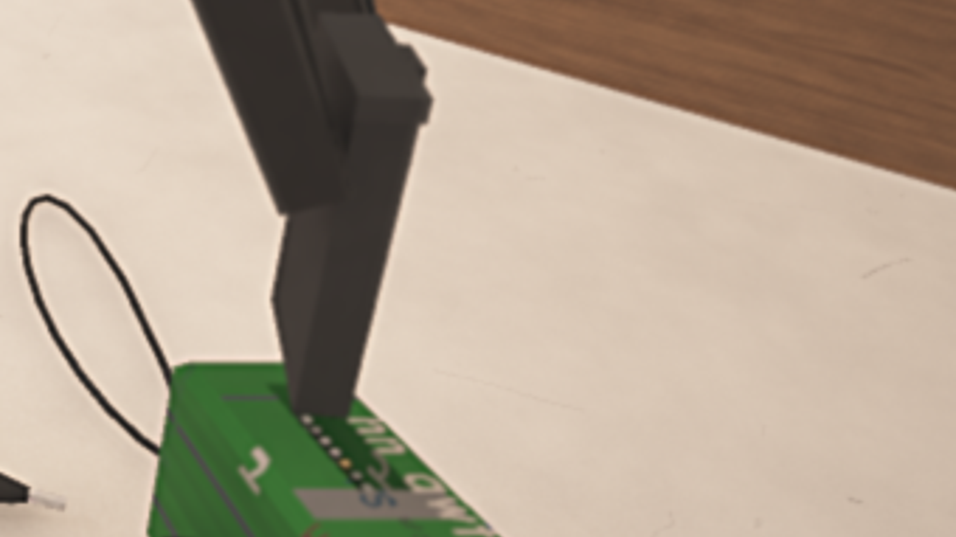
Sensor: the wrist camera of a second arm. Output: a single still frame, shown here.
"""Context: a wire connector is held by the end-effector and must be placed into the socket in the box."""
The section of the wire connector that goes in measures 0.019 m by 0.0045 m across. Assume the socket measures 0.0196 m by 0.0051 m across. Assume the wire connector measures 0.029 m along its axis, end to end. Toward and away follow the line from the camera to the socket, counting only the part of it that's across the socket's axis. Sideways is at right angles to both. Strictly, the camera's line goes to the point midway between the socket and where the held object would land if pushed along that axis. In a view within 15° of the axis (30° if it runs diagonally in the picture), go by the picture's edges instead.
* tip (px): (305, 356)
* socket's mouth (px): (333, 432)
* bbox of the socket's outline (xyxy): [264, 383, 415, 491]
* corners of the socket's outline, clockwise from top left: (264, 383), (312, 383), (415, 491), (358, 491)
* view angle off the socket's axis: 63.1°
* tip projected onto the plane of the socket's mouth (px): (291, 425)
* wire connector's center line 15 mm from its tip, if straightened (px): (338, 204)
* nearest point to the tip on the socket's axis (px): (349, 362)
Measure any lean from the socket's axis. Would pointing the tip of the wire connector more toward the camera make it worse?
No
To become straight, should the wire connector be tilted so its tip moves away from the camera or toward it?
It should be tilted so its tip moves toward the camera.
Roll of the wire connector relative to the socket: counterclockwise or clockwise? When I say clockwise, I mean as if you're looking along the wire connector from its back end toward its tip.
clockwise
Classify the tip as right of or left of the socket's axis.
left
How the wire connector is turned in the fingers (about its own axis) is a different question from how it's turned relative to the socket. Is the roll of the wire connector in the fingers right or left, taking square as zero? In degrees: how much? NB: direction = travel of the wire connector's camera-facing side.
24.1° right
